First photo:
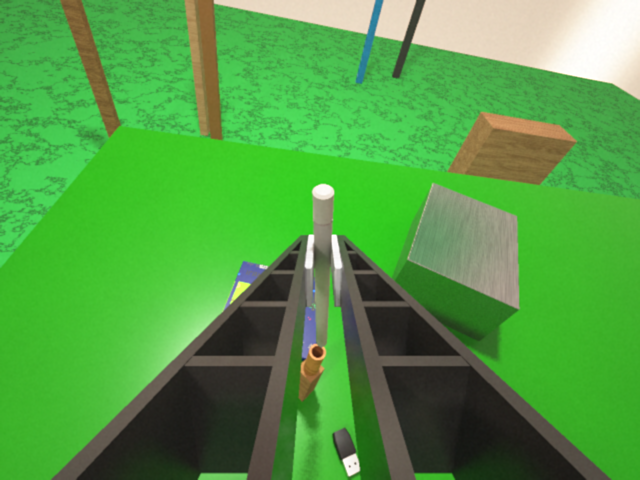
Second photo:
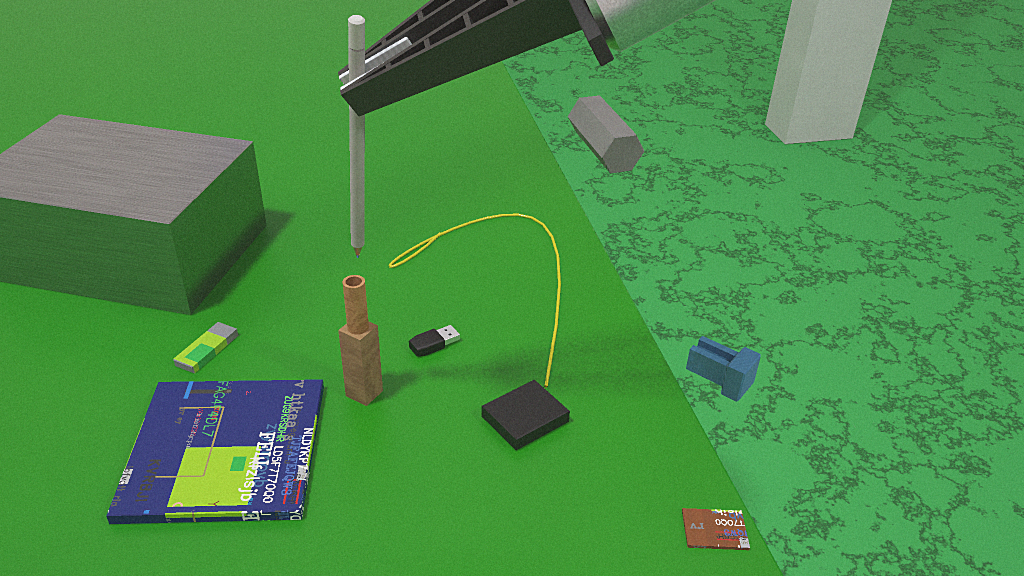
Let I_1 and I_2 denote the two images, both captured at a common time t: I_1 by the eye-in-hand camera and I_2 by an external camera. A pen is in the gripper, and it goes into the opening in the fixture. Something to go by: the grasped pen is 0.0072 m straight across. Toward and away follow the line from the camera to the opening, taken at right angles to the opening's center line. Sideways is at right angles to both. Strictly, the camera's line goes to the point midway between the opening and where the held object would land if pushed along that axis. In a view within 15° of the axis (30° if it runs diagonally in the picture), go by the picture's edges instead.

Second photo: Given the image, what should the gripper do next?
Tilt the pen's top 3° left and 10° away from the camera, pivoting on its bottom. Shift the pen 3.4 mm left. Then push it straight in.
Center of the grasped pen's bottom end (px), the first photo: (321, 347)
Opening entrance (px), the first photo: (317, 351)
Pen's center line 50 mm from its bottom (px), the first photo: (321, 315)
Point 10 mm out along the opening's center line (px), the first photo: (319, 346)
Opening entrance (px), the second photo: (353, 281)
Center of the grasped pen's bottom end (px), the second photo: (357, 257)
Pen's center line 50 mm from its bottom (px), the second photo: (357, 186)
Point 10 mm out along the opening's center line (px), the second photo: (352, 266)
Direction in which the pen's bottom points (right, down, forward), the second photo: [-0.12, 0.69, 0.71]
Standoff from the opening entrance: 15.5 mm
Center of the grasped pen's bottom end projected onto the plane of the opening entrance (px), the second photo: (359, 280)
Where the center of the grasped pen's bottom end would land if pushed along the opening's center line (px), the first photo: (317, 356)

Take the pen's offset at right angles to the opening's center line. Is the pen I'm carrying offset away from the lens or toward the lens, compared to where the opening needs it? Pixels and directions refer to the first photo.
It's offset toward the lens.

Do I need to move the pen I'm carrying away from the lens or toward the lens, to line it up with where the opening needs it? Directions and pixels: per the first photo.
I need to move it away from the lens.

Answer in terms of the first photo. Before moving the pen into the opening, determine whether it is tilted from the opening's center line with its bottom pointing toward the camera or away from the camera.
Away

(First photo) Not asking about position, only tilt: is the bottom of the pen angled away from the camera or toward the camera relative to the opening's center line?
Away

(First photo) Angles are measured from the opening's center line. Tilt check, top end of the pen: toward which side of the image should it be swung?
Right

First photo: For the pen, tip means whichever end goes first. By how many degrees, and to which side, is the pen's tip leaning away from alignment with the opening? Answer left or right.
8 degrees, right
